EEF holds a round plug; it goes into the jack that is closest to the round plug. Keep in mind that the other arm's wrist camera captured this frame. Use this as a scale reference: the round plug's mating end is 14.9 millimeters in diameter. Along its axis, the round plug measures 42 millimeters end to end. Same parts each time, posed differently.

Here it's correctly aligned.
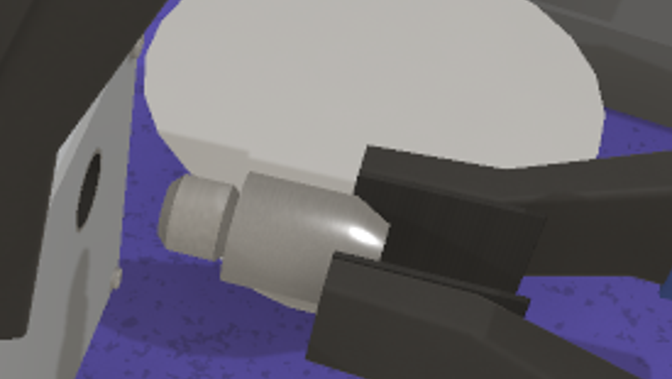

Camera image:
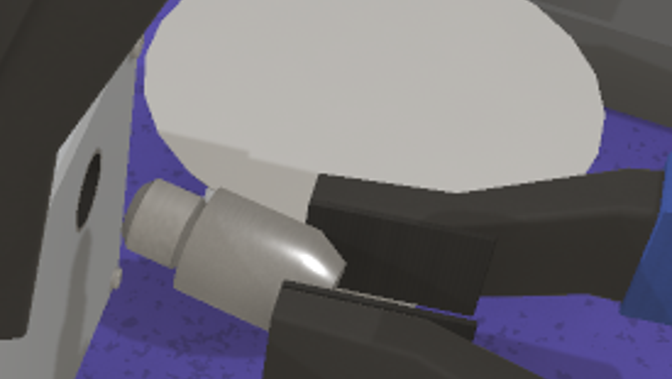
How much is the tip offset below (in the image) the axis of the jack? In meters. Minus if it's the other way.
0.001

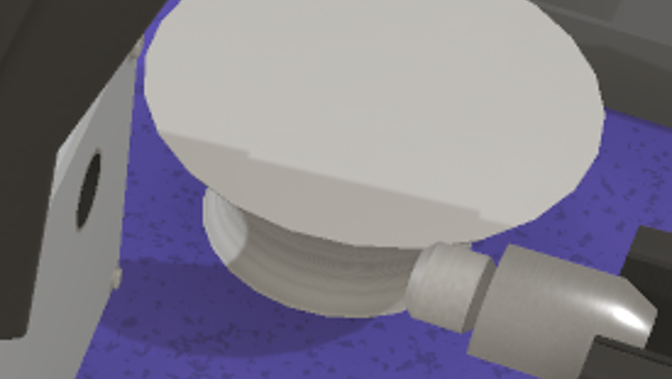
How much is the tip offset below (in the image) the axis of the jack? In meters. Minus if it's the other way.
0.001

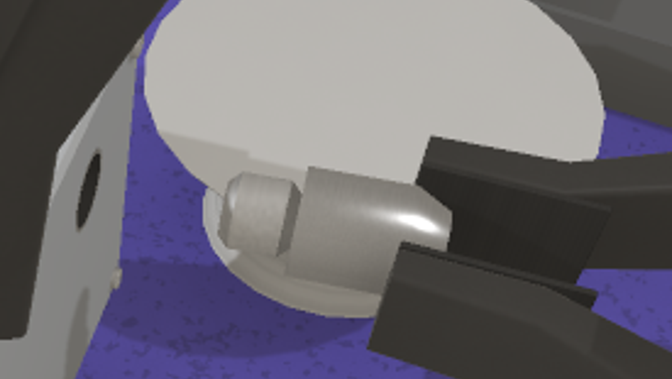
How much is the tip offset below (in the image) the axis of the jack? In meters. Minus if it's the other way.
-0.003

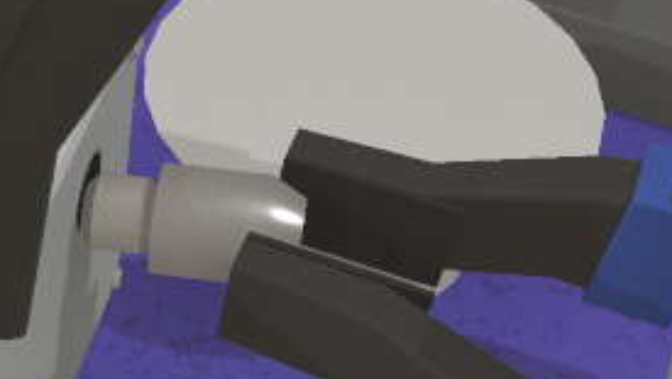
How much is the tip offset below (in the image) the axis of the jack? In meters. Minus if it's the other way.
0.004
